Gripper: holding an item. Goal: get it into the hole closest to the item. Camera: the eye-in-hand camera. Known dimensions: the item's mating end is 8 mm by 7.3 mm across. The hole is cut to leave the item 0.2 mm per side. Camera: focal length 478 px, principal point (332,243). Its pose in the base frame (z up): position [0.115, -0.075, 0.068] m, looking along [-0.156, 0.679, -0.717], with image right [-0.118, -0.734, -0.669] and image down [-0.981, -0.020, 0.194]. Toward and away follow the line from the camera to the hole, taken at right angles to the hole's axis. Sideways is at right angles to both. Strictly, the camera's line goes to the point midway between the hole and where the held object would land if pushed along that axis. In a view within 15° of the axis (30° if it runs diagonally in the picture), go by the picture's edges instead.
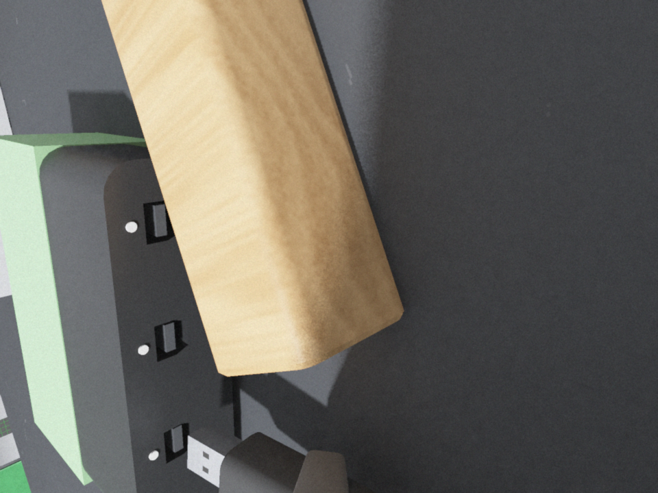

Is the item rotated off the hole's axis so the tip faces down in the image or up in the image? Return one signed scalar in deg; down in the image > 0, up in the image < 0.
+7
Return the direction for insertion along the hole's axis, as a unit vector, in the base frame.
[0.19, 0.98, 0.00]
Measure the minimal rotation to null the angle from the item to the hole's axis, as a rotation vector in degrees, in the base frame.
[-9, 2, 2]
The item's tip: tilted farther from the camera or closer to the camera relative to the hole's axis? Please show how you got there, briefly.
If it were straight, the item would be seen about 47° from end-on
It's seen about 54° from end-on
Its tail end leans 54 - 47 = 7° farther from the camera, so its tip points closer to the camera
Final answer: Closer
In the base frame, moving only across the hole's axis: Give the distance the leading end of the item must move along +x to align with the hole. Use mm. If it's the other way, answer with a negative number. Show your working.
Move down in the image ≈ 2.2 mm, along [-0.53, 0.10, 0.84]
Move farther from the camera ≈ 1.7 mm, along [-0.83, 0.16, -0.54]
x: 2.2 × -0.53 + 1.7 × -0.83 = -2.6 mm
Final answer: -2.6
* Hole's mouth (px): (180,440)
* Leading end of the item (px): (199,442)
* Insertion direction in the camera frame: [-0.74, -0.21, 0.64]
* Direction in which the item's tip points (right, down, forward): [-0.84, -0.20, 0.50]
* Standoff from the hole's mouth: 6.9 mm
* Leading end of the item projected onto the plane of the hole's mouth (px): (183,428)
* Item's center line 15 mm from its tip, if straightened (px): (241,477)
